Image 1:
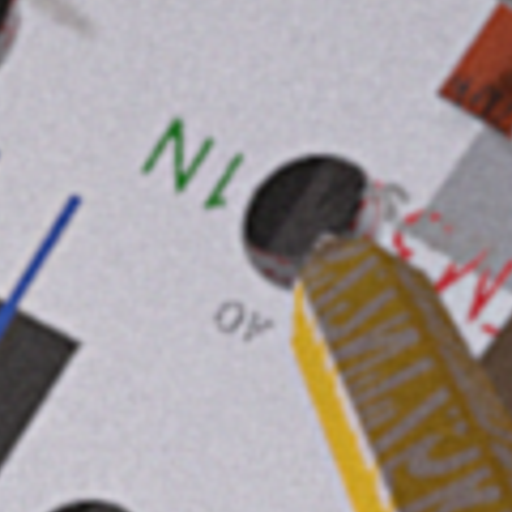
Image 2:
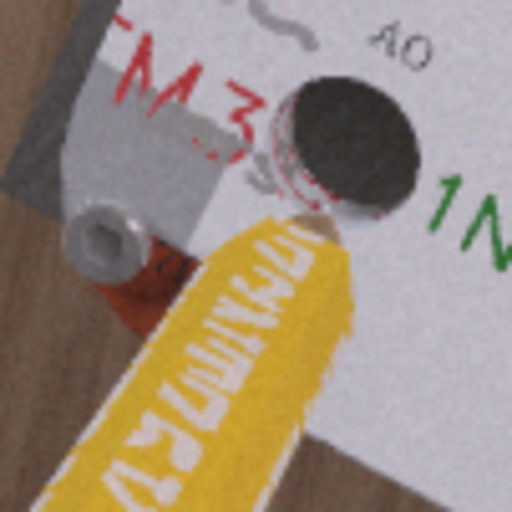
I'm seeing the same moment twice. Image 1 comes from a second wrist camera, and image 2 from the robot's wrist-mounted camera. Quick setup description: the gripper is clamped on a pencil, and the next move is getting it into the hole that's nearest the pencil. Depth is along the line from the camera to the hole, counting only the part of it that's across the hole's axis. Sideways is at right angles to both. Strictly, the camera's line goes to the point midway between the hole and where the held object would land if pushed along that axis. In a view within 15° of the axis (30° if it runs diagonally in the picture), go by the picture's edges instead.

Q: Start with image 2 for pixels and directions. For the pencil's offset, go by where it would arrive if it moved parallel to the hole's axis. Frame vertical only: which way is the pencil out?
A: Toward the bottom
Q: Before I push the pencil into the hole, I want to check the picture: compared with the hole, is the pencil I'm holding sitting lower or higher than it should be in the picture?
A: lower
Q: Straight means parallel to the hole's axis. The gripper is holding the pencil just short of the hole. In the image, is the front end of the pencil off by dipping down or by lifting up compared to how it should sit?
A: up
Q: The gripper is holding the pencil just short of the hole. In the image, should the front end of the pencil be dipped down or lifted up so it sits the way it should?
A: down
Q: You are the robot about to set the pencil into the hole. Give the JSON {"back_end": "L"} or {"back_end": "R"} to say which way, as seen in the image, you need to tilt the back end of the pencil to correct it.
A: {"back_end": "L"}
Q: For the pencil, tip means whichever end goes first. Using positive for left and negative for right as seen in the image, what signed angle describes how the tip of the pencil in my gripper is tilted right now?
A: 2°
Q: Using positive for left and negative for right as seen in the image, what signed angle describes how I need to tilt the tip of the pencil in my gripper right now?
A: -2°
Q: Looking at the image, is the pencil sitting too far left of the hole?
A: No
